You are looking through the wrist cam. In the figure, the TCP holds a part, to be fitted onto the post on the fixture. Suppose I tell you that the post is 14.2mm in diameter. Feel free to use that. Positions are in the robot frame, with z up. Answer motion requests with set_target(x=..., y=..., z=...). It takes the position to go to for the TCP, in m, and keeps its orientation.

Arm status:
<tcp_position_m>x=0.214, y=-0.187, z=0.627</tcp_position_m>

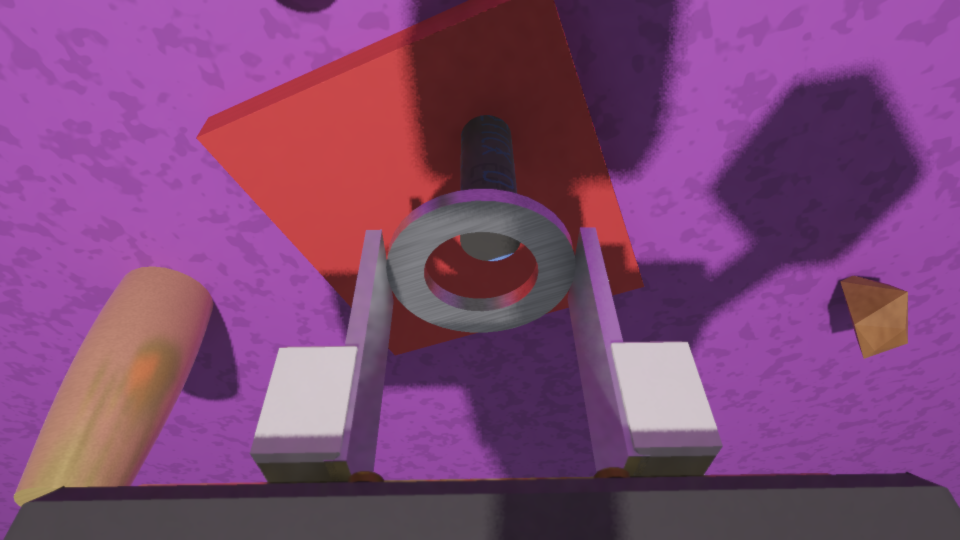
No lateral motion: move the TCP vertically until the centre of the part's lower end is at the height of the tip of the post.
set_target(x=0.214, y=-0.187, z=0.624)
